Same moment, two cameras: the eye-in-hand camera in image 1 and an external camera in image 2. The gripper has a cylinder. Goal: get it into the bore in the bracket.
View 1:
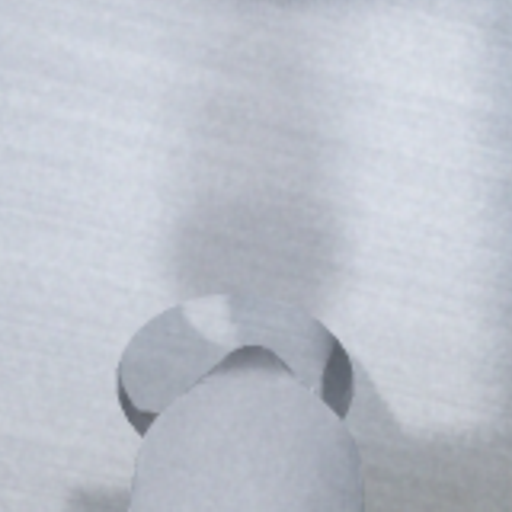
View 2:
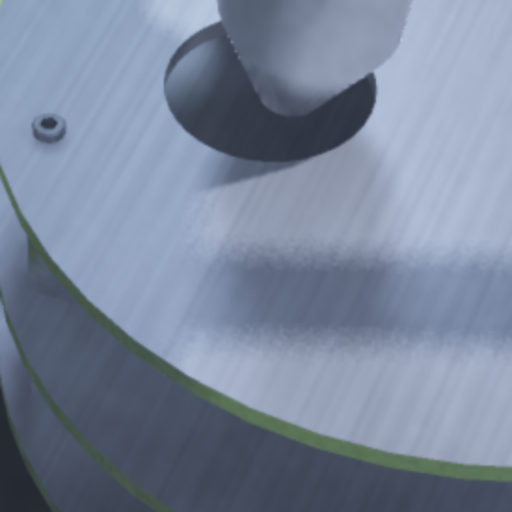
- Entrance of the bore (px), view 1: (235, 385)
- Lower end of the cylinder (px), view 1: (252, 374)
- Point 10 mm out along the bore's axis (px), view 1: (231, 460)
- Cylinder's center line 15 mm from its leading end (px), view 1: (248, 476)
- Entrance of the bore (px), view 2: (270, 85)
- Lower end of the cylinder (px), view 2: (288, 94)
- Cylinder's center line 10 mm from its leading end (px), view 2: (303, 40)
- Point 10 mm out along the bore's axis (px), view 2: (274, 30)
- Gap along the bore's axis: 0.0007 m
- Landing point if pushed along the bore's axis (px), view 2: (287, 98)
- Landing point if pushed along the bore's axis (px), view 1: (252, 369)

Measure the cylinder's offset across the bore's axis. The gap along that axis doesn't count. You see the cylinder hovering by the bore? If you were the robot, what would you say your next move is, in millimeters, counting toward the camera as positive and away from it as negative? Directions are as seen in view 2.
-2.2 mm

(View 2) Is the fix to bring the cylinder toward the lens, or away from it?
Away from the lens, 2.2 mm.

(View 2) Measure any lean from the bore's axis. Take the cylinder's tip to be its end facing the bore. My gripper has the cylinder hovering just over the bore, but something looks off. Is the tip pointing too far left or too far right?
Too far left.

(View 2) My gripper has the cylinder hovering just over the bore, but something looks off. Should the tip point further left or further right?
Further right.

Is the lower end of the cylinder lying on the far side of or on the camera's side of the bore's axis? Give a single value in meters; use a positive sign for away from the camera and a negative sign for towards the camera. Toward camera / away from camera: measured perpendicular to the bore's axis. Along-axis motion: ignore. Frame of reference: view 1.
-0.0027

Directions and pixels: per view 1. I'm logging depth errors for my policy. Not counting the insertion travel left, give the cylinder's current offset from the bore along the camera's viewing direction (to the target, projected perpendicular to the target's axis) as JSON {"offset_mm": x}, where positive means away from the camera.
{"offset_mm": -2.7}
